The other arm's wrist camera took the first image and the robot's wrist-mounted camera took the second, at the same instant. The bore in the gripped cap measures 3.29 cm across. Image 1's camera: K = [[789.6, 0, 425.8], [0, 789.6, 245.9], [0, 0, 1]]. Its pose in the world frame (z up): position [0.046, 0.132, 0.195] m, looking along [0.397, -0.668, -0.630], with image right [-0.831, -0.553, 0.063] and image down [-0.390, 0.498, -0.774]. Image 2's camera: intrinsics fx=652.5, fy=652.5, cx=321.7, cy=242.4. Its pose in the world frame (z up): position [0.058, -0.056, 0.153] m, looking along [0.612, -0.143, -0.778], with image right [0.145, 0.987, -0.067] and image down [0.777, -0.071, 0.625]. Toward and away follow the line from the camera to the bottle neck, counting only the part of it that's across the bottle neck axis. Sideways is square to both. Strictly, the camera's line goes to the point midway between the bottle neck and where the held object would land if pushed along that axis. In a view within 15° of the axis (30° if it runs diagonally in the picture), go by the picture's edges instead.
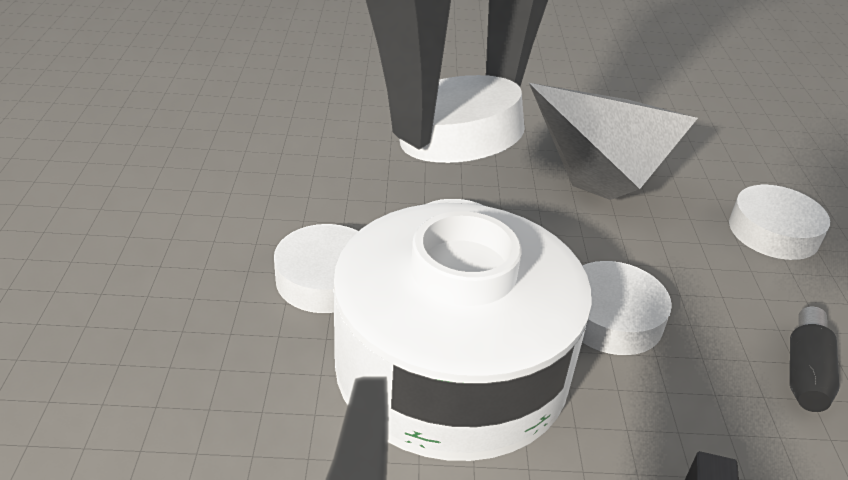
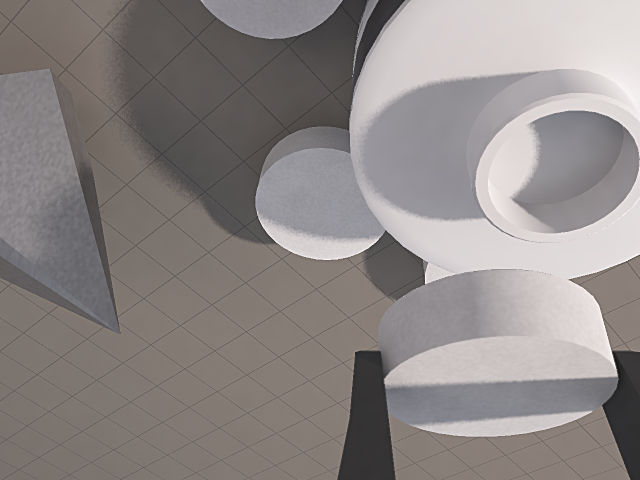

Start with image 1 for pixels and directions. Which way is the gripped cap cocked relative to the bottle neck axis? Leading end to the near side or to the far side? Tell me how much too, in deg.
6° to the near side
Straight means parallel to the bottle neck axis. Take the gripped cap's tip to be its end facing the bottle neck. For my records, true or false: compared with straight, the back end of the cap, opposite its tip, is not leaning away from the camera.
False
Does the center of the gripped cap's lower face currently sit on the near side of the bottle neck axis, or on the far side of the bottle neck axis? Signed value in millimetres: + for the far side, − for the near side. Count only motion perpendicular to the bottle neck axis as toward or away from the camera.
21.0
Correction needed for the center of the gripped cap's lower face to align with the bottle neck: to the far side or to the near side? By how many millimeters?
21.0 mm to the near side
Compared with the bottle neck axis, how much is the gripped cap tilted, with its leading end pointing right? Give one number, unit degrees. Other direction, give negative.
12
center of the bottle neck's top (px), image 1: (467, 242)
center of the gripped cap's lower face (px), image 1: (461, 135)
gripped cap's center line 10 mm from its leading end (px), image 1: (457, 103)
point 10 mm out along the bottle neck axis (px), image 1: (470, 215)
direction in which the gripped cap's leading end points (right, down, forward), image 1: [0.14, 0.84, 0.52]
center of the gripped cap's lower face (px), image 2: (485, 330)
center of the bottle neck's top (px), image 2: (562, 176)
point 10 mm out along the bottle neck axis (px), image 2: (575, 208)
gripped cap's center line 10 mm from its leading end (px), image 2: (493, 384)
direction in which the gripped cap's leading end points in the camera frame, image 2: [0.03, -0.79, 0.61]
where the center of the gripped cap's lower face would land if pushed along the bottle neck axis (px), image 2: (470, 244)
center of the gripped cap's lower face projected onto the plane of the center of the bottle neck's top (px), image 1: (455, 199)
